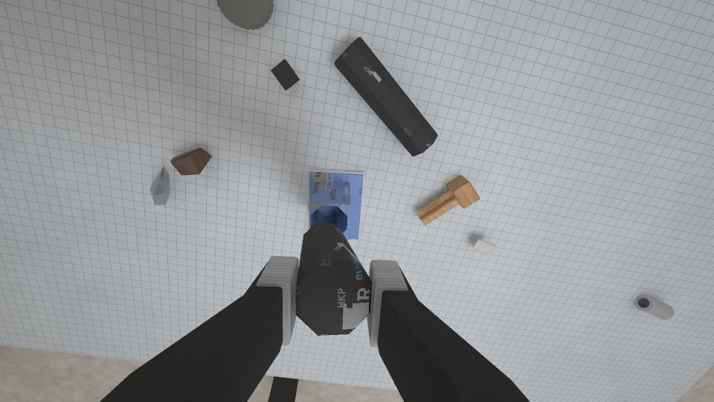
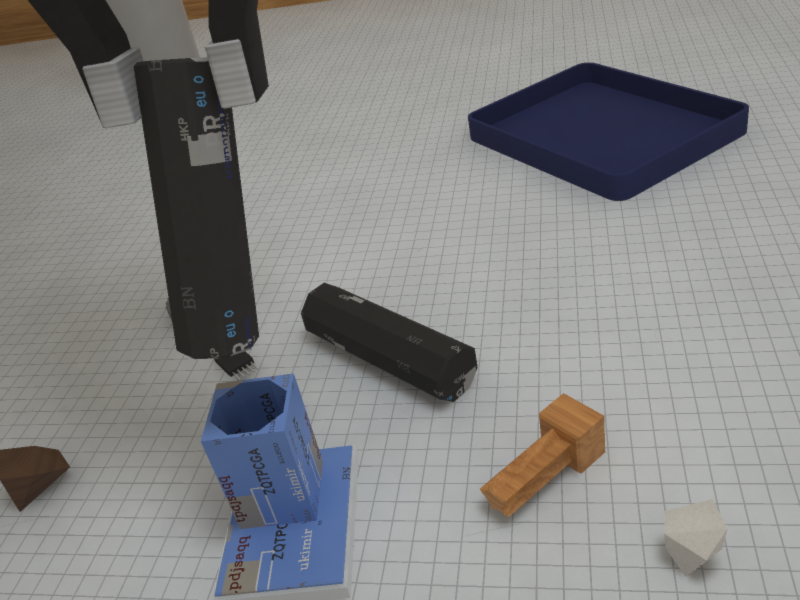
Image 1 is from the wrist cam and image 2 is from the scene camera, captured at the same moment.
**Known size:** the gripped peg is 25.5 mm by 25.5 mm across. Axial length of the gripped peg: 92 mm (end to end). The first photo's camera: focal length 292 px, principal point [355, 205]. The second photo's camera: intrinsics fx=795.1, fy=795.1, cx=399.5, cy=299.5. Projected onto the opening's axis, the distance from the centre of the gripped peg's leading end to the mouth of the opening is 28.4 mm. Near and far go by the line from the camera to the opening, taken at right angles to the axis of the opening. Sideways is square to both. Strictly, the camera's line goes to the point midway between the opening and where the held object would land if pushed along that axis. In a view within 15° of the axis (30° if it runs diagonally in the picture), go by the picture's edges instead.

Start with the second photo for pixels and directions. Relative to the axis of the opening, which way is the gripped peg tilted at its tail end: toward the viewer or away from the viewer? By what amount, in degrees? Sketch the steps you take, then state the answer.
If it were straight, the gripped peg would be seen about 55° from end-on
It's seen about 72° from end-on
Its tail end leans 72 - 55 = 17° away from the viewer, so its tip points toward the viewer
Answer: 17 degrees away
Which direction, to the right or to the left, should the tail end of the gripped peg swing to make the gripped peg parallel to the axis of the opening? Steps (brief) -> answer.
Tip at [218, 346]
50 mm back along its center line: [199, 198]
If it were straight, that would be at [168, 218]
The difference has a component of 36.4 px to the right
At about 3.31 px/mm, that's 36.4 / 3.31 = 11.0 mm
Its tail end leans asin(11.0 / 50) = 13° that way, so its tip points to the left
Answer: left
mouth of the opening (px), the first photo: [329, 222]
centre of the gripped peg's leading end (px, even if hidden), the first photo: [323, 242]
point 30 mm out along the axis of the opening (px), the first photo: [326, 243]
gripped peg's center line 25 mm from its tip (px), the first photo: [325, 251]
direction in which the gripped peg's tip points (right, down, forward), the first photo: [-0.15, -0.08, 0.99]
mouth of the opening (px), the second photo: [248, 406]
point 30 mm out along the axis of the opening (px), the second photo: [223, 341]
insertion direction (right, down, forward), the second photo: [0.17, 0.80, 0.58]
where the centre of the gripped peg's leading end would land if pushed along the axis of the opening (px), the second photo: [242, 407]
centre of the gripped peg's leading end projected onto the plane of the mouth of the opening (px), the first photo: [326, 222]
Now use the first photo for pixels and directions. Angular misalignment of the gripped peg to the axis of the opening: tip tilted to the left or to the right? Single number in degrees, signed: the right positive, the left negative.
-4
